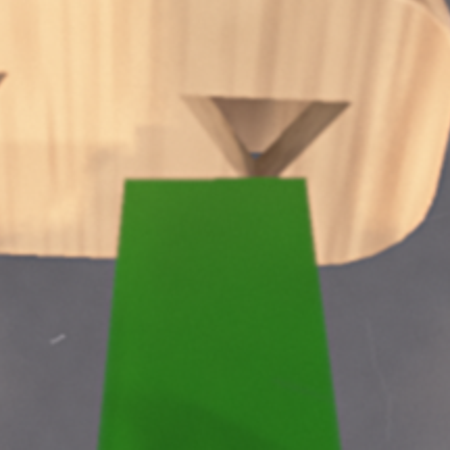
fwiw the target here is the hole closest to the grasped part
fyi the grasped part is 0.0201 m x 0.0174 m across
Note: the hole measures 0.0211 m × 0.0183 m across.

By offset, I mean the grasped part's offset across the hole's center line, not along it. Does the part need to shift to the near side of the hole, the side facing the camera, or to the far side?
far

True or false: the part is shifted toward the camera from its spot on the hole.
True

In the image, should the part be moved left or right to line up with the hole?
Right

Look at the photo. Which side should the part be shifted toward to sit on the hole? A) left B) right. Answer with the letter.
B

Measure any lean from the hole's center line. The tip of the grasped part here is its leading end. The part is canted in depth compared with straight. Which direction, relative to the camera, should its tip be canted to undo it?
Toward the camera

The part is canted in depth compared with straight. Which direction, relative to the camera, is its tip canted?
Away from the camera

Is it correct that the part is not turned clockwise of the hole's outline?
Yes

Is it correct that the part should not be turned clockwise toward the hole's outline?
No
